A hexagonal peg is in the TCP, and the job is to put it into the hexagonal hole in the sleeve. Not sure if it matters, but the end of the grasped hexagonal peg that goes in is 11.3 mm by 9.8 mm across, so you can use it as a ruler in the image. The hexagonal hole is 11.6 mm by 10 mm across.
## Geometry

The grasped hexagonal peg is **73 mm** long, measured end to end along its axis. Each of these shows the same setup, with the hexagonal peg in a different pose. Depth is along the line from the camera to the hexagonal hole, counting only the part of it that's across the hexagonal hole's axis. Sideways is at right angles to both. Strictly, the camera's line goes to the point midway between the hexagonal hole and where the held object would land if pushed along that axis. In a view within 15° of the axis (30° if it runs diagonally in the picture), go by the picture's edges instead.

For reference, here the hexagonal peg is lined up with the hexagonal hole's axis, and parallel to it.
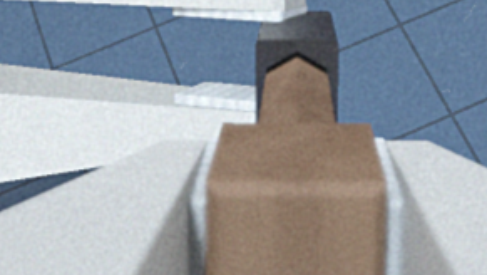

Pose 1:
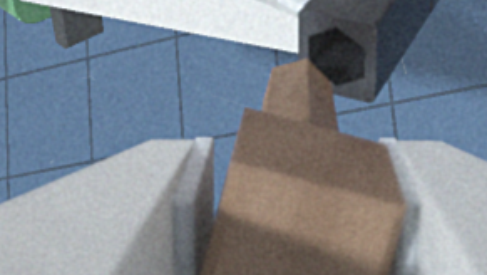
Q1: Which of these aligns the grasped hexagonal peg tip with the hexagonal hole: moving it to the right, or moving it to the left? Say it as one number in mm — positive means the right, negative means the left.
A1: 2
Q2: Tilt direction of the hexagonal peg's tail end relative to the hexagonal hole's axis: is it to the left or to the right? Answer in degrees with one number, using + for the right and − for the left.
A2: 8
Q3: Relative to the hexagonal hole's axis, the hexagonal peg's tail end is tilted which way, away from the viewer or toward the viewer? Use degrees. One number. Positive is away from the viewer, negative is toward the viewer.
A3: -32
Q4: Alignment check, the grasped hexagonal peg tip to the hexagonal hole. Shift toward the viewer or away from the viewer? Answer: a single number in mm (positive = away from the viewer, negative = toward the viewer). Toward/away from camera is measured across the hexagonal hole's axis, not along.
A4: -4
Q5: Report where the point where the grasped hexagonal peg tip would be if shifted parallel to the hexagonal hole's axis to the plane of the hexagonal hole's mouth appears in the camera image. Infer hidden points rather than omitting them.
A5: (317, 65)

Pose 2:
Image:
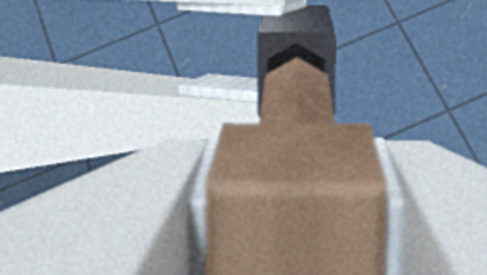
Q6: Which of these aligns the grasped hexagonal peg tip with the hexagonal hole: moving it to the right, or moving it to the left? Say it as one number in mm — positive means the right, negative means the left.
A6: 0
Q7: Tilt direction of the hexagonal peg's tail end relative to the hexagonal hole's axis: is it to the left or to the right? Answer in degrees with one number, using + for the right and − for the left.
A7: 0
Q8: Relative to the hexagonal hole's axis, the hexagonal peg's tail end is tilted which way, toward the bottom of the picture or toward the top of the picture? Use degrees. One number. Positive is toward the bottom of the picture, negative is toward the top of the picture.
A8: 0
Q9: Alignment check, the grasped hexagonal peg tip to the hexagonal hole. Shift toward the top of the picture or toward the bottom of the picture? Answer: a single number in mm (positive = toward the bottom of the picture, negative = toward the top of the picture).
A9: 0
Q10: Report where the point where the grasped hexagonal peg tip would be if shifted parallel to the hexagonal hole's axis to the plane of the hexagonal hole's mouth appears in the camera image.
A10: (297, 75)

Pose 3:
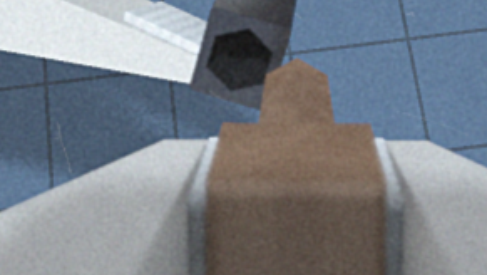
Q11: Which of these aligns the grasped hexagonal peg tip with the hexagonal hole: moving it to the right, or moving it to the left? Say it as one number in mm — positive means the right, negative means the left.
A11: -10
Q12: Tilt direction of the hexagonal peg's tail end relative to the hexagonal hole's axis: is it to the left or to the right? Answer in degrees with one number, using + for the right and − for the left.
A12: 1
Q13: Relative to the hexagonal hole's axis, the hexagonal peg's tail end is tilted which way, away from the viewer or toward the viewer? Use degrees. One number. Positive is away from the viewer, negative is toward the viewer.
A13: -10
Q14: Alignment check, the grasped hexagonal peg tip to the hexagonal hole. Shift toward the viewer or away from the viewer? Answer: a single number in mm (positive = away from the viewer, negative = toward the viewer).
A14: -1
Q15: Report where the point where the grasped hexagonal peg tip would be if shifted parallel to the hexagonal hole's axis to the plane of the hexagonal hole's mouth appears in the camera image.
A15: (298, 77)

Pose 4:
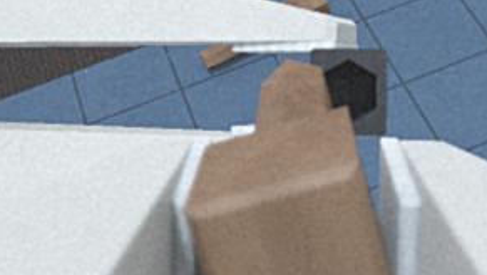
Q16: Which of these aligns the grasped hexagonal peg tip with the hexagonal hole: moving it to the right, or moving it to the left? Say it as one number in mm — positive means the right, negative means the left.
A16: 8
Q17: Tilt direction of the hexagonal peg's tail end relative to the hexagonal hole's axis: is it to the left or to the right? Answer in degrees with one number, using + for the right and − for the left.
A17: 3
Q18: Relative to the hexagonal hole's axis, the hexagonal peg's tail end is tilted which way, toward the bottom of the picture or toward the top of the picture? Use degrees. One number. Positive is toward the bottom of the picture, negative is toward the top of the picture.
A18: 12
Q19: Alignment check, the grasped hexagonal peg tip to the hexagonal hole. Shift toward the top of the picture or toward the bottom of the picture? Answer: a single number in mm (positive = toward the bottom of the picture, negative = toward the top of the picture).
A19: 0
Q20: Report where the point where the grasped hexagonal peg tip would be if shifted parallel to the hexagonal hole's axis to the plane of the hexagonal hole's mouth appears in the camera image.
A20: (301, 91)

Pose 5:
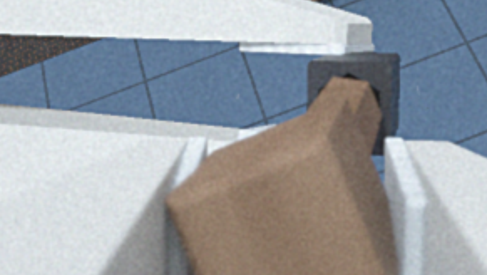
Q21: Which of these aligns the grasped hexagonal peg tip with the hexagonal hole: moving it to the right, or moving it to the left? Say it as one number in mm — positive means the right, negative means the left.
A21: 0
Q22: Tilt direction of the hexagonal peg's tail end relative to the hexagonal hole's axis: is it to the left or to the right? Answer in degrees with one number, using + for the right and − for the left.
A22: 1
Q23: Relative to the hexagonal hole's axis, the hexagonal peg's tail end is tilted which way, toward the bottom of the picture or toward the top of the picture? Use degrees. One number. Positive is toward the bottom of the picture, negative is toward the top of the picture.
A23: 4
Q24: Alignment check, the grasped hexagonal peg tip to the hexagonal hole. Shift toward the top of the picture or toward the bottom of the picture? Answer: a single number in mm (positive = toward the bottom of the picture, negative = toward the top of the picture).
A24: 0
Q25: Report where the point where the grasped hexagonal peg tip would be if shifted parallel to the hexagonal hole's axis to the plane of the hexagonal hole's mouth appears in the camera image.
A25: (347, 108)

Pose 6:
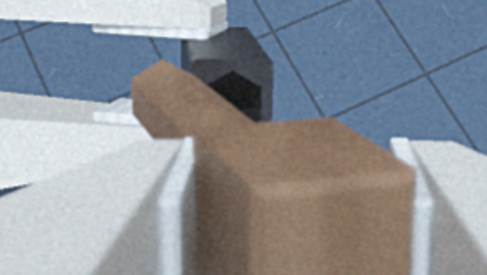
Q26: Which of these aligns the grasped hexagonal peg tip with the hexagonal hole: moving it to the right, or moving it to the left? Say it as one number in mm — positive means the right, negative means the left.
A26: 11
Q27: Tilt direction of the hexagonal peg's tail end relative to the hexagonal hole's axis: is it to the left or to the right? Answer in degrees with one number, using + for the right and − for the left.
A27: 11
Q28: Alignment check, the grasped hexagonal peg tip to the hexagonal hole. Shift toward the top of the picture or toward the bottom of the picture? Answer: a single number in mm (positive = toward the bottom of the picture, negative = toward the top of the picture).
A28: 4
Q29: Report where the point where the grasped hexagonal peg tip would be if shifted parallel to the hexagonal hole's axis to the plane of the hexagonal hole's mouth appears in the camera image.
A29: (161, 84)

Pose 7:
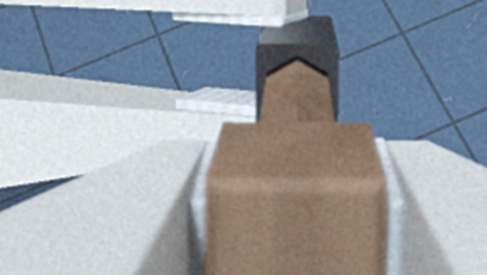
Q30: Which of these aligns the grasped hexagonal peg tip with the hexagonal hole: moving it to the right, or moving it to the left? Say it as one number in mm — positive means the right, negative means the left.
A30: 0
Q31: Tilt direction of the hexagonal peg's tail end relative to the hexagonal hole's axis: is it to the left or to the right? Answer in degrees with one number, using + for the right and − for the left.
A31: 0
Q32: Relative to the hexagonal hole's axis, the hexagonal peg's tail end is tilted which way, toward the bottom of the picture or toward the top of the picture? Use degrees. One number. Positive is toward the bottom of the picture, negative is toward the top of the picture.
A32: 0
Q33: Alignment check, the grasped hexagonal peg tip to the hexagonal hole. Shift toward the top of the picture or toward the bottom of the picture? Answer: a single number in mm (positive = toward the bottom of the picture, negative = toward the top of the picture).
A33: 0
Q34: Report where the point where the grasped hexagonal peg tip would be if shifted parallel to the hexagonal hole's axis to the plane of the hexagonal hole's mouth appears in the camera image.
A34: (297, 89)
